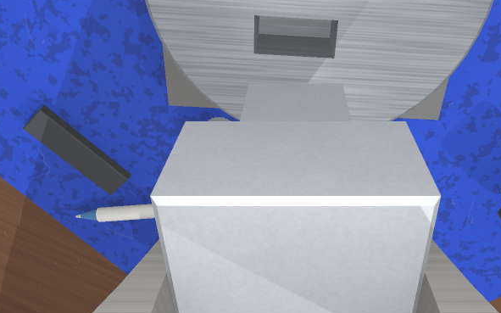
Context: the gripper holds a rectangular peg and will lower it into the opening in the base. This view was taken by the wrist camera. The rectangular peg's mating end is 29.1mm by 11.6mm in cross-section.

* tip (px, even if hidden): (295, 99)
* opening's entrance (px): (295, 37)
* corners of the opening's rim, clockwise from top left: (254, 15), (338, 20), (334, 58), (253, 53)
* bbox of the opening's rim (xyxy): [253, 15, 338, 58]
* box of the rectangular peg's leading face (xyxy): [253, 85, 338, 113]
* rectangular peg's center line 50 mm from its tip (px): (295, 183)
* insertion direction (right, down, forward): [0.00, -0.56, 0.83]
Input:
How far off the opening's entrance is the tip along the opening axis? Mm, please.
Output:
Hard to tell when looking along the axis: roughly 40 to 60 mm. A side view would help.
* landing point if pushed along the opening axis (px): (295, 58)
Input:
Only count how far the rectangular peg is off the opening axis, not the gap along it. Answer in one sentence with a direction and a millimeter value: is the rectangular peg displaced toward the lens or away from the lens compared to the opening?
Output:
It is displaced 8.1 mm away from the lens.
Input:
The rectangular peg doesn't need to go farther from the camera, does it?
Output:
No, it doesn't.
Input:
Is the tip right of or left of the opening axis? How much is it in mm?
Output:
right, 0.1 mm
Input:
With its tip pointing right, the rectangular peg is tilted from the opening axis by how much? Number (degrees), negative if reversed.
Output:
0
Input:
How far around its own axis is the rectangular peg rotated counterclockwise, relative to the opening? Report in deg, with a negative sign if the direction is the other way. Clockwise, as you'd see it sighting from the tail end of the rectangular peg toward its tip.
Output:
3
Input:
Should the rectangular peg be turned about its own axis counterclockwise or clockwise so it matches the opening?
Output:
clockwise
